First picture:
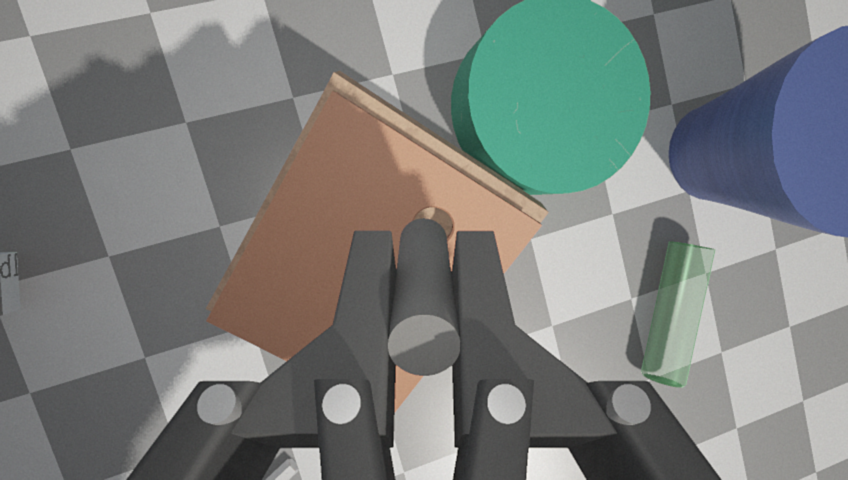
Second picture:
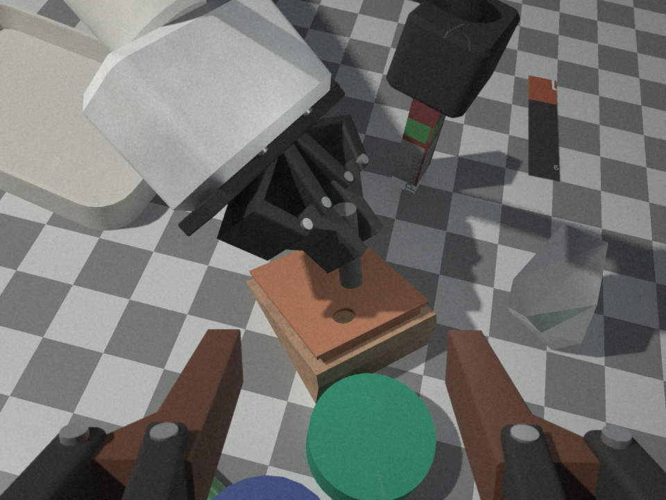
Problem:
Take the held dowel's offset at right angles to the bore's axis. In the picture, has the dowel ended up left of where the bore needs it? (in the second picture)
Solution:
No
